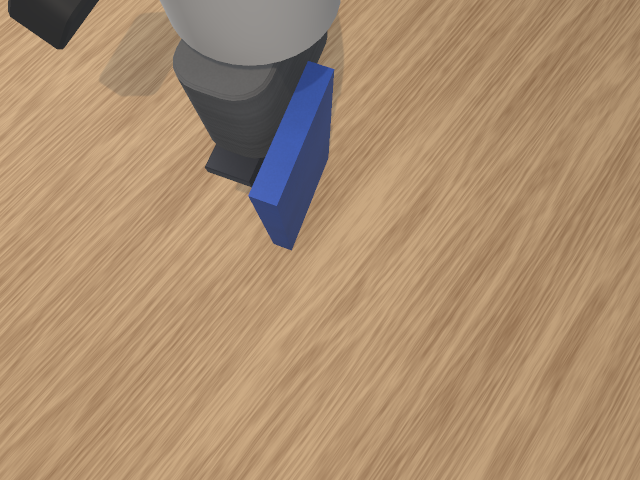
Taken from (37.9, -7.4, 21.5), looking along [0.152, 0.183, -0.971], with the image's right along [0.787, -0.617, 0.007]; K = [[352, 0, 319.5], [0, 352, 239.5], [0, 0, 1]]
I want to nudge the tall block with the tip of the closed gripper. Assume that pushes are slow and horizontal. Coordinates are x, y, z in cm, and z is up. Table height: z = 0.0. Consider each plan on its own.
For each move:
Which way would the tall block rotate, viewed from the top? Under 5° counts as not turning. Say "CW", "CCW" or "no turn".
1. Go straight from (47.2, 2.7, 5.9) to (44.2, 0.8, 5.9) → no turn
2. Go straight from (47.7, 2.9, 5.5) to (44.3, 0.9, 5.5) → no turn
